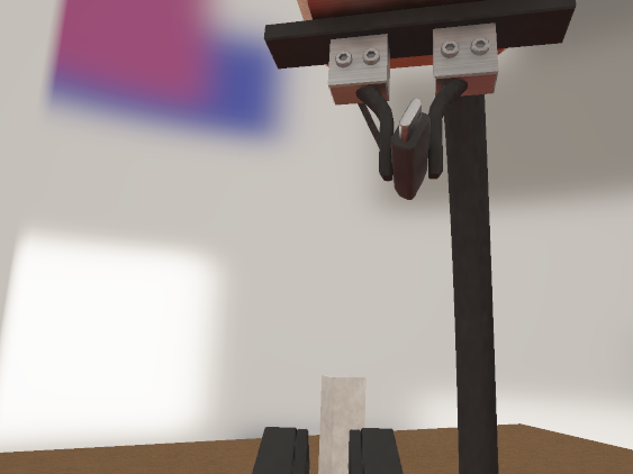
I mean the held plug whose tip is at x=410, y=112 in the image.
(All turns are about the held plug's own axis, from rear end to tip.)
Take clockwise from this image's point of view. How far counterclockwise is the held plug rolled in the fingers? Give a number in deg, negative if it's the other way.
-27
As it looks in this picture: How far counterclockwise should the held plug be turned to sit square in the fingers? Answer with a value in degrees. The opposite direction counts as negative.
27
